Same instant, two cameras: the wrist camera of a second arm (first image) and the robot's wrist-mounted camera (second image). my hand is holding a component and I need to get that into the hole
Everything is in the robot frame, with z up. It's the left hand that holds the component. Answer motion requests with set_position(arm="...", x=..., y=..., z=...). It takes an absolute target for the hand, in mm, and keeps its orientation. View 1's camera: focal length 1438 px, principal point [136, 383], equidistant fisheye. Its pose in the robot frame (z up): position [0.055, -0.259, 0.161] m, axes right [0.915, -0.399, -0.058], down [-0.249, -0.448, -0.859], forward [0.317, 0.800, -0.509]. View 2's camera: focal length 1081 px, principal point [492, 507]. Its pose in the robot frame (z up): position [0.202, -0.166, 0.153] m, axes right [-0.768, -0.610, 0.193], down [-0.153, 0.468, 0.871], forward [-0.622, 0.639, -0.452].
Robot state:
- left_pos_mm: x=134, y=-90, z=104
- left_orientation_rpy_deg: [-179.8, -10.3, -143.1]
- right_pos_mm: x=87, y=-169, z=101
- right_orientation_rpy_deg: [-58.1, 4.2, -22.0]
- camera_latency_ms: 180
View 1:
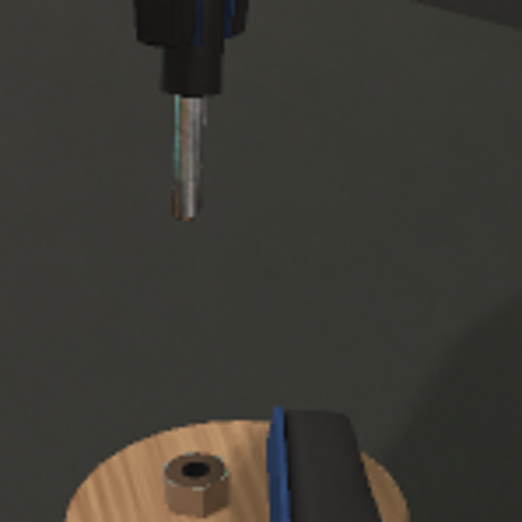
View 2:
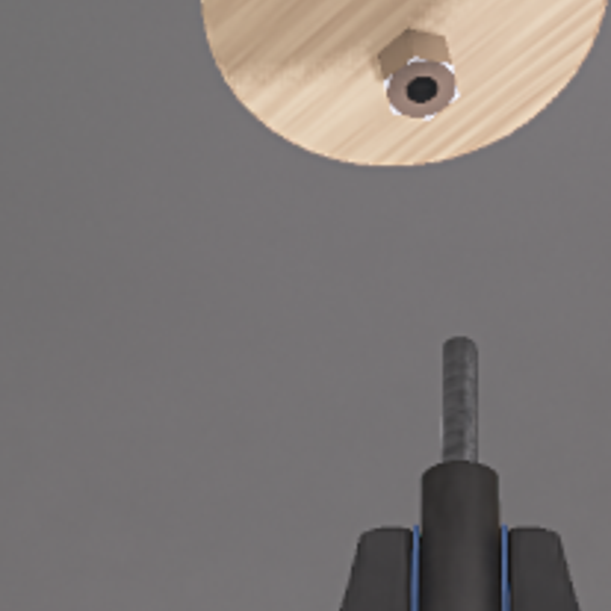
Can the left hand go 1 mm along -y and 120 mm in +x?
set_position(arm="left", x=254, y=-91, z=104)

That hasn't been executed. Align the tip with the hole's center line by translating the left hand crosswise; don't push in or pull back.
set_position(arm="left", x=133, y=-92, z=104)
